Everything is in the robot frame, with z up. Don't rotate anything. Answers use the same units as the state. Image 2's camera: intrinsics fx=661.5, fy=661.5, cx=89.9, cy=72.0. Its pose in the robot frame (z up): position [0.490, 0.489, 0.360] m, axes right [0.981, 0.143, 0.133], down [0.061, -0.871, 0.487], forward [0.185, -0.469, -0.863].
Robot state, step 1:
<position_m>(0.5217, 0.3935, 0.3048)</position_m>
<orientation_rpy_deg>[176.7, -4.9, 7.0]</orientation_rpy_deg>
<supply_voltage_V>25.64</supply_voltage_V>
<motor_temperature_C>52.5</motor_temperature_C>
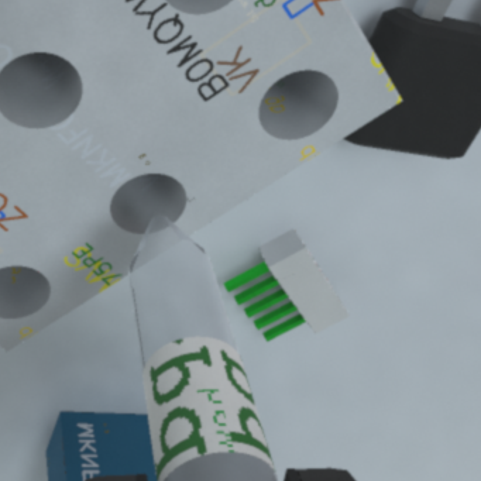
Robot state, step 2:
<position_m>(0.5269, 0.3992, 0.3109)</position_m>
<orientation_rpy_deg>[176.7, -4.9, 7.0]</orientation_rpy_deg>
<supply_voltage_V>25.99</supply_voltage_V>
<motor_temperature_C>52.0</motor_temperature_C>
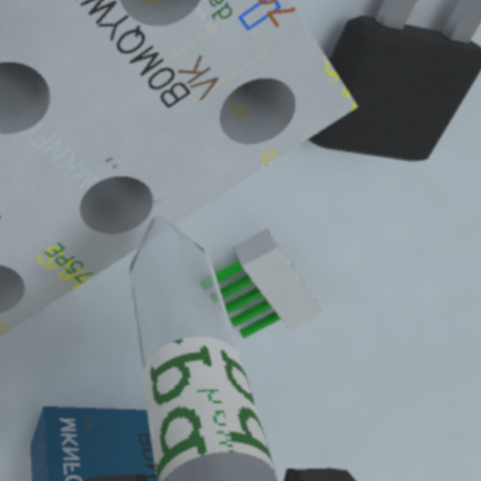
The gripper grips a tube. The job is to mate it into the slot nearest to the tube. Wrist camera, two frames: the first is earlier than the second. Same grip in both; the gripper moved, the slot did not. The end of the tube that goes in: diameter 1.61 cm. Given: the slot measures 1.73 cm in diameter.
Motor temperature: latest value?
52.0 C

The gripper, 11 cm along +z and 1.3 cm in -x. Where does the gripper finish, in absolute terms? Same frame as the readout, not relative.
(0.5139, 0.3992, 0.4209)
